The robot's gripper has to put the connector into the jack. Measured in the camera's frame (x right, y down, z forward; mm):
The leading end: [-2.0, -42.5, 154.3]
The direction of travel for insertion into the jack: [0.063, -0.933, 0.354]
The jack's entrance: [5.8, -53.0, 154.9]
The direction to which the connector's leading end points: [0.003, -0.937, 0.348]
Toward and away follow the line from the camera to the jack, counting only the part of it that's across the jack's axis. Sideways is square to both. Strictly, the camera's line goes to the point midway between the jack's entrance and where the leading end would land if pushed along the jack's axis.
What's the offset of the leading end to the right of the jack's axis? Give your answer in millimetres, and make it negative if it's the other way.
-7.1
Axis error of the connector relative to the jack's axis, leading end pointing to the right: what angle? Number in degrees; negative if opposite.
-3
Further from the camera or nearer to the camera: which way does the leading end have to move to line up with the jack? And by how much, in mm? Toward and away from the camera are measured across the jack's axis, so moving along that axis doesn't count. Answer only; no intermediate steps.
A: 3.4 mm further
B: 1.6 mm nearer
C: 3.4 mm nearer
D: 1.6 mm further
C
